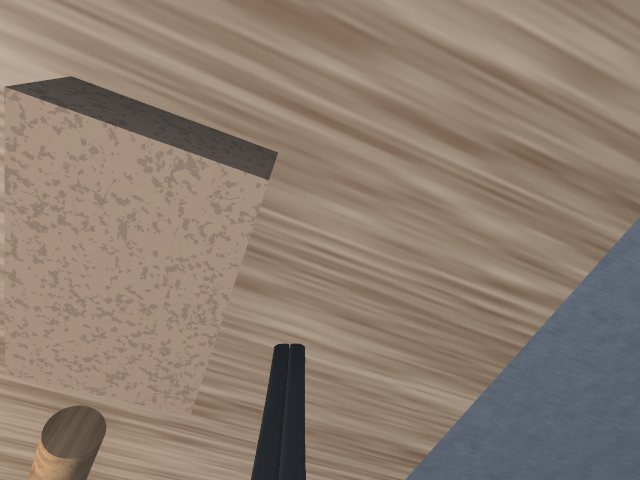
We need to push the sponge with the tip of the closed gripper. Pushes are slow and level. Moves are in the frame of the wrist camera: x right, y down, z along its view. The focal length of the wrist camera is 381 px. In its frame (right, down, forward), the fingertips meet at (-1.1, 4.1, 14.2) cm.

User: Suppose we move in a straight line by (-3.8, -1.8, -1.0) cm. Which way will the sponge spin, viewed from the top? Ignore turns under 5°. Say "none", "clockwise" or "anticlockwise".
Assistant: none
